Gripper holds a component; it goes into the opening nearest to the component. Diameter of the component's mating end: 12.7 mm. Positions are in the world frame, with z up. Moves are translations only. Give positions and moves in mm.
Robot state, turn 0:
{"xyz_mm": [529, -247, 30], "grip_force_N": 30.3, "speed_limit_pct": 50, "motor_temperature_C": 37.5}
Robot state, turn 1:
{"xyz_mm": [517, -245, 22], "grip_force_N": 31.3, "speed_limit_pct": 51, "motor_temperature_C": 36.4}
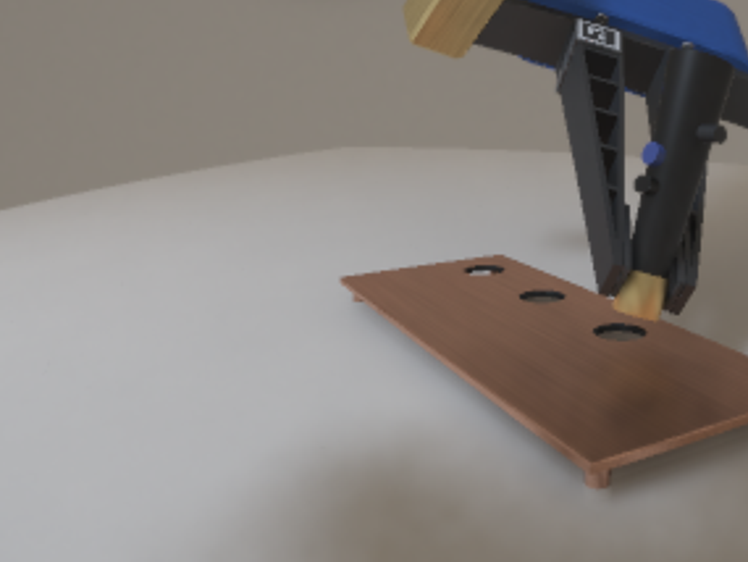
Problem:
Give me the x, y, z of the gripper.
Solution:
[517, -245, 22]

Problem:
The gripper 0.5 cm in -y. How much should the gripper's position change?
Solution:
[0, -5, 0]

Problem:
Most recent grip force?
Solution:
31.3 N
